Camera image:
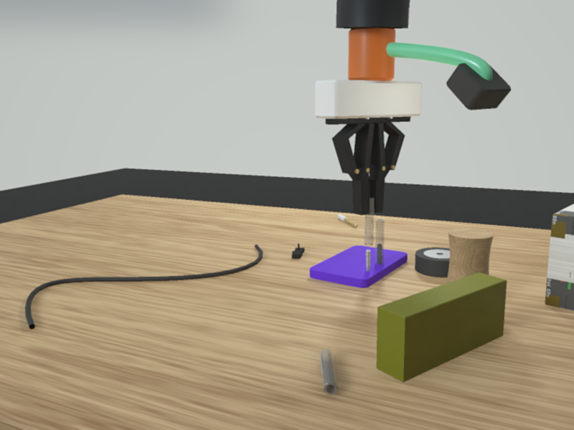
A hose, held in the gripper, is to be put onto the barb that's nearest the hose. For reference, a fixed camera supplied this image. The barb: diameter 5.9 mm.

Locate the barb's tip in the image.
(368, 250)
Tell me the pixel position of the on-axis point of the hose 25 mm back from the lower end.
(369, 221)
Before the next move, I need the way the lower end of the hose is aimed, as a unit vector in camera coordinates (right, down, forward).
[0.01, 0.98, 0.20]
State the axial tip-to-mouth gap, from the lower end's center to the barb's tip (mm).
6.8
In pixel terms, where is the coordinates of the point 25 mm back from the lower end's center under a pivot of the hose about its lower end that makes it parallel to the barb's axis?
(369, 222)
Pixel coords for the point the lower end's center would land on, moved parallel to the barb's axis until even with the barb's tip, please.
(368, 250)
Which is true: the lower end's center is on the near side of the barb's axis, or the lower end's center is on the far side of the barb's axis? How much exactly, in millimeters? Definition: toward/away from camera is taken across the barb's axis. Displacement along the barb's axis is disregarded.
Hard to tell from this view: somewhere between 11.0 mm to the near side and 6.0 mm to the far side. I'd look again from closer, or from another side.
